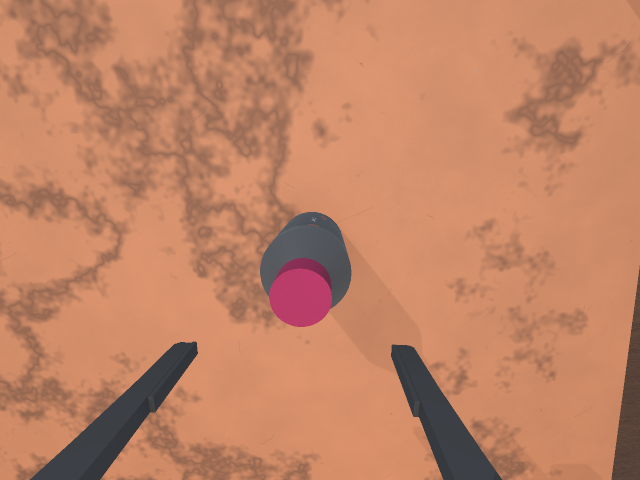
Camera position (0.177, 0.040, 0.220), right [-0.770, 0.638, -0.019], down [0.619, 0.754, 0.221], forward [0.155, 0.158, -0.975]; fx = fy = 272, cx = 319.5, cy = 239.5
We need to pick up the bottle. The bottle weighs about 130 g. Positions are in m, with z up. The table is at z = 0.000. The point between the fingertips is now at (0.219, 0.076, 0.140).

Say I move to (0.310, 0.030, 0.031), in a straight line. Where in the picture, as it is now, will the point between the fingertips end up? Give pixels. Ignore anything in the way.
(178, 284)

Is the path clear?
No.

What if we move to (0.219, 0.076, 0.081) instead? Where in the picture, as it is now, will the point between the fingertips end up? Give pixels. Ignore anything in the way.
(306, 281)

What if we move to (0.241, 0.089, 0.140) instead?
(271, 407)
